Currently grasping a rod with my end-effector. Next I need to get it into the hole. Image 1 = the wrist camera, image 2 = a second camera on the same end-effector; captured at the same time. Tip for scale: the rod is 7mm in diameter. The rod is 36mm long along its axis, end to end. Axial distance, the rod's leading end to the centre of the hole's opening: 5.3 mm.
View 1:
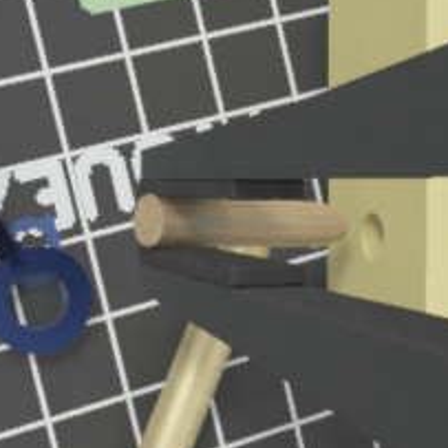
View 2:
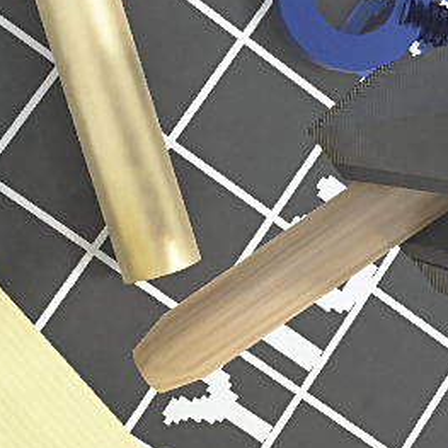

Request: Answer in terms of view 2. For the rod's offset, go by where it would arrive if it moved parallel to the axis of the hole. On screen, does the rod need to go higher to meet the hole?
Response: Yes
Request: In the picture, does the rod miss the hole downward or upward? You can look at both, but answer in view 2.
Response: It misses downward in the picture.
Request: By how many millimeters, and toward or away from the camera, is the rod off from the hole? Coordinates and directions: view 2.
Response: 1.9 mm away from the camera.
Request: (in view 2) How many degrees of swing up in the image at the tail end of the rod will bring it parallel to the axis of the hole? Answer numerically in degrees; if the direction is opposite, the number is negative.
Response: 7
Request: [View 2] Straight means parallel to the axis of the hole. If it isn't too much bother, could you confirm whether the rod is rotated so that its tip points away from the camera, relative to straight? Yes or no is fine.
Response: Yes
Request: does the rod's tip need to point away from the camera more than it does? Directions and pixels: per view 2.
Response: no
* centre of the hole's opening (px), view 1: (372, 237)
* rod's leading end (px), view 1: (337, 225)
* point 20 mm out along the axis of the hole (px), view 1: (251, 239)
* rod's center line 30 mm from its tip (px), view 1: (186, 221)
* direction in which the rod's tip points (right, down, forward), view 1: [0.80, 0.04, 0.59]
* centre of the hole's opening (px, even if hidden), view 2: (94, 398)
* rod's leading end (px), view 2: (148, 370)
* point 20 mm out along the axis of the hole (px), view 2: (257, 251)
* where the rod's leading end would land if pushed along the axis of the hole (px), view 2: (105, 410)
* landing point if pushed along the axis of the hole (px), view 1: (367, 225)
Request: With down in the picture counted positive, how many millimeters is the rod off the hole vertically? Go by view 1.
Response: -1.9 mm
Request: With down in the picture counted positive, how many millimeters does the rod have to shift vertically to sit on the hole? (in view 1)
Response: 1.9 mm
